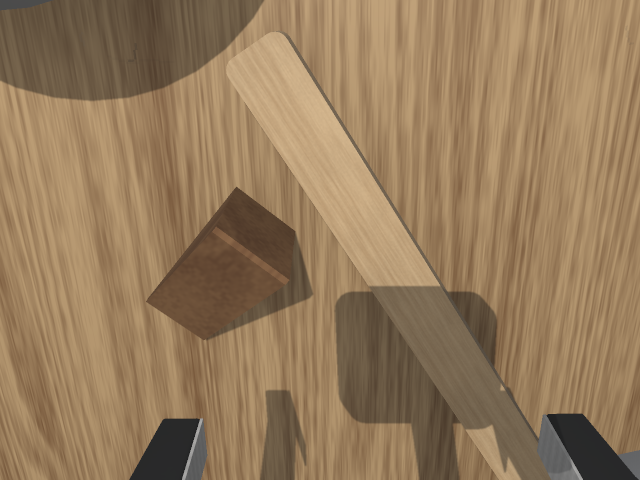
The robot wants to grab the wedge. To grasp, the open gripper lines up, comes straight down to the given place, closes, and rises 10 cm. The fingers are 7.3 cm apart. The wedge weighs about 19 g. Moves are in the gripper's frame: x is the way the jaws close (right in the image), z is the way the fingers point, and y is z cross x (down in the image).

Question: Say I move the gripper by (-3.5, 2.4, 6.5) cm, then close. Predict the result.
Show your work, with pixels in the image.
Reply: Open fingertips: (146, 362) and (359, 359)
Their height above the table: 2.2 cm
Way in: clear.
Between the pads: nothing. They close 1.2 cm short of it.
Answer: The fingers miss it, and close on air.
